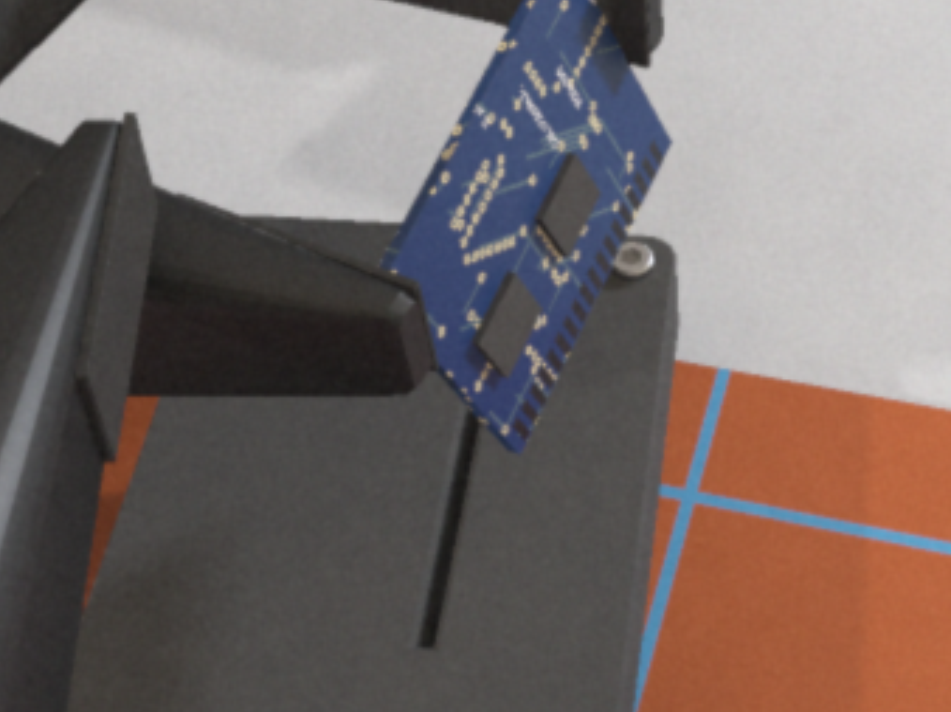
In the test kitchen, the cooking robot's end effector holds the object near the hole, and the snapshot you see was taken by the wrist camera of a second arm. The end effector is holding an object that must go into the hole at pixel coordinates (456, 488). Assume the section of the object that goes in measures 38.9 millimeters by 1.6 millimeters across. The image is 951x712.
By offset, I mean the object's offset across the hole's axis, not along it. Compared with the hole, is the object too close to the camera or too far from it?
Too far
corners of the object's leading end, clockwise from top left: [660, 141], [672, 143], [521, 454], [508, 450]
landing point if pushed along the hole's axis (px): [606, 423]
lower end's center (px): [593, 291]
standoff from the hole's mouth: 24 mm
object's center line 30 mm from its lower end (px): [481, 131]
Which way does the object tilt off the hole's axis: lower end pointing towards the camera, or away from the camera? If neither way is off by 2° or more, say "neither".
away
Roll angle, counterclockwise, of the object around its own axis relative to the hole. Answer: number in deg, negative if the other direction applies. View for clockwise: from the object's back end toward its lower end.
-21
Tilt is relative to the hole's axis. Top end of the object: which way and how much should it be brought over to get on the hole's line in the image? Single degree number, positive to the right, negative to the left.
18°
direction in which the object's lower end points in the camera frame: [0.37, 0.52, 0.77]
